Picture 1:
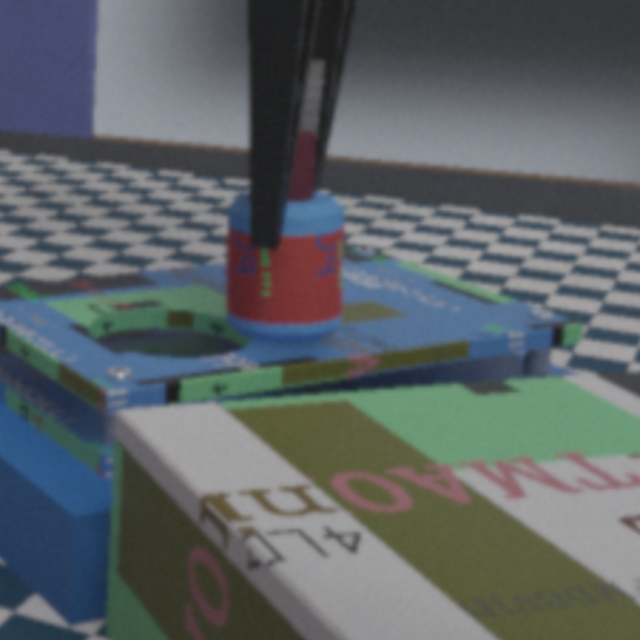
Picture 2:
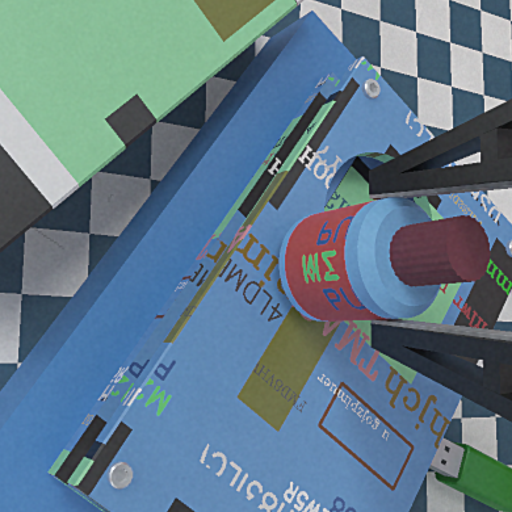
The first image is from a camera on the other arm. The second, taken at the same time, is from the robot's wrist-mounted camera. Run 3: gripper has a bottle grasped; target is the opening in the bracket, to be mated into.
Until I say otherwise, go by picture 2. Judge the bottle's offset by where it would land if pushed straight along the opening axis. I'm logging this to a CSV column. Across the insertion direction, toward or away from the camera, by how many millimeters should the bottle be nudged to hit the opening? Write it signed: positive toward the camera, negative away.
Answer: -20.5
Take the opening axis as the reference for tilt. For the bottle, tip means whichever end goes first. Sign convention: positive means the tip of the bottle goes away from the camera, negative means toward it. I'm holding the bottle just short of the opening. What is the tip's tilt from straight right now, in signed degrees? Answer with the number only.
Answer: -3.3
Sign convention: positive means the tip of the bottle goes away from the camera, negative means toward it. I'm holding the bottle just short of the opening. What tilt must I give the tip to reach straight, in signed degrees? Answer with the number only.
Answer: 3.3
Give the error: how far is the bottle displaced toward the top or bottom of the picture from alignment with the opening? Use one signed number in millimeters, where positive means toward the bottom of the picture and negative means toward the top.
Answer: +7.0 mm
